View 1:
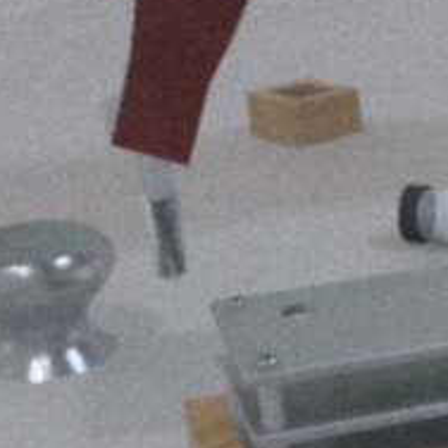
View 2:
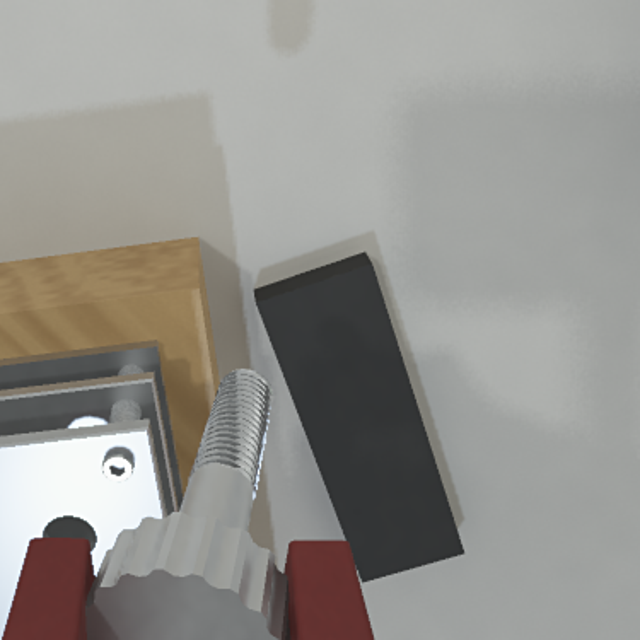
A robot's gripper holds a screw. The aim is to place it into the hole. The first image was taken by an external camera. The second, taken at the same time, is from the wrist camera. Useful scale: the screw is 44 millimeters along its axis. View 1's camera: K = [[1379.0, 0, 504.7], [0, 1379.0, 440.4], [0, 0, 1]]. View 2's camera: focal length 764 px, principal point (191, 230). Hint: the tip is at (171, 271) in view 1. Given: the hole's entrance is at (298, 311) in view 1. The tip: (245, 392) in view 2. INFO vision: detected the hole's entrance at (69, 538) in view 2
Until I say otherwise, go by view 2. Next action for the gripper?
Tilt the screw's back end 11° right, pivoting on its tip. Move the screw 24.5 mm left and 30.7 mm away from the camera. Then slide it straight in.
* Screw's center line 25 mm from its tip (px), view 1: (157, 179)
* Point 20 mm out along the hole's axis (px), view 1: (289, 228)
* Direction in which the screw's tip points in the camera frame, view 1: [-0.02, 0.79, 0.62]
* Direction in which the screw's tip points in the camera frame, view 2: [0.20, -0.34, 0.92]
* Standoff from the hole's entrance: 3.1 mm
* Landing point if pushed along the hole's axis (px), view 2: (244, 380)
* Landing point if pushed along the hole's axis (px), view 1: (173, 284)

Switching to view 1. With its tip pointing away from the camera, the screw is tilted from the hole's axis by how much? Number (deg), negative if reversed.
11

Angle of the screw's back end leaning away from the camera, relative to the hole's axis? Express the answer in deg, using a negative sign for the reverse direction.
-11
